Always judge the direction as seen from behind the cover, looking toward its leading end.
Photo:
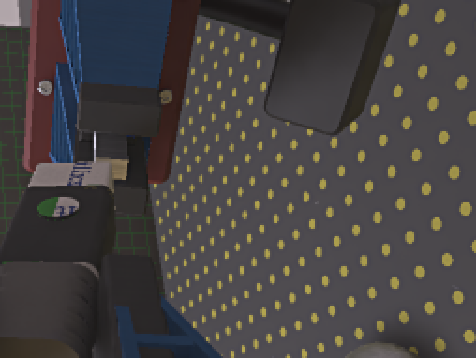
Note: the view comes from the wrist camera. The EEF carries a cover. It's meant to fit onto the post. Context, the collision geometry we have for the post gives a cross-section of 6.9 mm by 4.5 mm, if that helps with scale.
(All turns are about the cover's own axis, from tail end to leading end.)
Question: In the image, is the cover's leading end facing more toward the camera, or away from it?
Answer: away
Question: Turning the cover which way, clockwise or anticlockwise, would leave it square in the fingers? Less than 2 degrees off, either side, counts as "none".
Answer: clockwise
